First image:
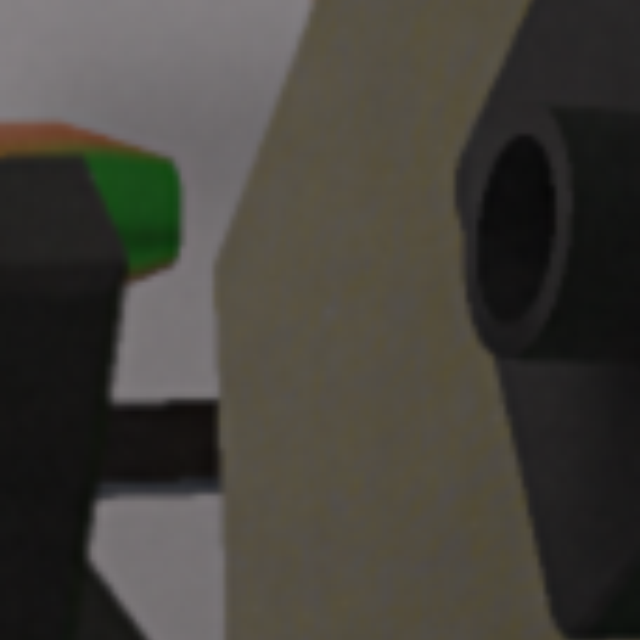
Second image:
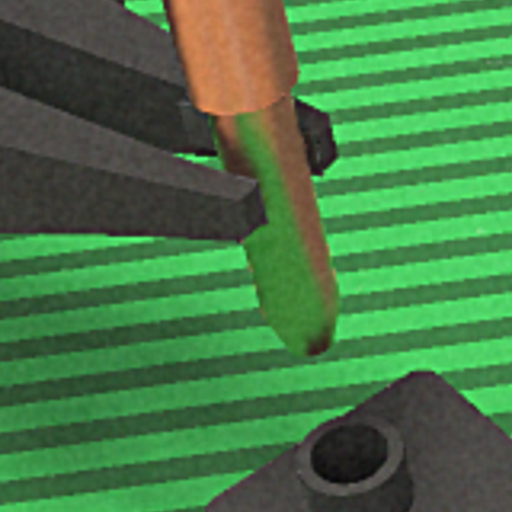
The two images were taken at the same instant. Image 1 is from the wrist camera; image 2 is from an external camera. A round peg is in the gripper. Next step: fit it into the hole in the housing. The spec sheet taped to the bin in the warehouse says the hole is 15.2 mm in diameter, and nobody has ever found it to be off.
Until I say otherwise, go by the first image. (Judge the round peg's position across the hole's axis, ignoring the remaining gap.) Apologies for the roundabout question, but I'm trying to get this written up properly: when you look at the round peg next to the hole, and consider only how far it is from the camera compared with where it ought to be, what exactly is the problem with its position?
It's too close to the camera
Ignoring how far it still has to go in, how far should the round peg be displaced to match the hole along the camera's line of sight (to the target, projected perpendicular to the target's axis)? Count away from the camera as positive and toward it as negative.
+1.7 mm
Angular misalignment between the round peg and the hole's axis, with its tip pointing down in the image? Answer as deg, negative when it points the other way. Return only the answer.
-7.5
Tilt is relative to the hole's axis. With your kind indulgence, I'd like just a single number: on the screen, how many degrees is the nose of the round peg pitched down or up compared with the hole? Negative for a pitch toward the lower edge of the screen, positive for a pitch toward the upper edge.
+7.5°
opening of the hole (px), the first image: (514, 229)
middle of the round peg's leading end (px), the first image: (168, 212)
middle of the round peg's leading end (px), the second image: (311, 342)
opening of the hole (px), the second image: (349, 453)
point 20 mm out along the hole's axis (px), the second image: (329, 381)
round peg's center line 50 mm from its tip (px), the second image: (249, 105)
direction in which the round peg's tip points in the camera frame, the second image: [0.25, 0.78, 0.58]
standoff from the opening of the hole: 29.2 mm
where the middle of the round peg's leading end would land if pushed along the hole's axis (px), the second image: (341, 449)
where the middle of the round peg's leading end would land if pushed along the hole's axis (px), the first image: (521, 242)
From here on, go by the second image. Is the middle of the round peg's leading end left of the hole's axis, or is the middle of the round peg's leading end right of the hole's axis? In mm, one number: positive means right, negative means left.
-1.2
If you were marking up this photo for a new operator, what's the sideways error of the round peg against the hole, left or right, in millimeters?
Left, 1.2 mm
